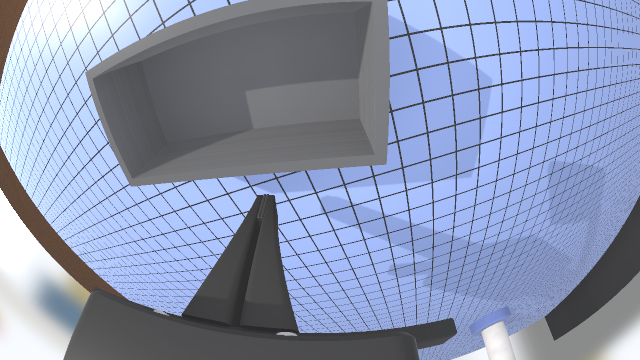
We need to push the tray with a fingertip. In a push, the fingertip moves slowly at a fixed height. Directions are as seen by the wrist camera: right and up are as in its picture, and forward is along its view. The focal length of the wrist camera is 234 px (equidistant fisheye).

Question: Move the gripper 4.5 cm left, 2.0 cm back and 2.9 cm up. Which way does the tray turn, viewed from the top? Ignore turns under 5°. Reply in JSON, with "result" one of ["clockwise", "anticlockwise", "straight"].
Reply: {"result": "clockwise"}

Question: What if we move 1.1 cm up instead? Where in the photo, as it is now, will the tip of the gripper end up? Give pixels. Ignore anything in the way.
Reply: (268, 180)
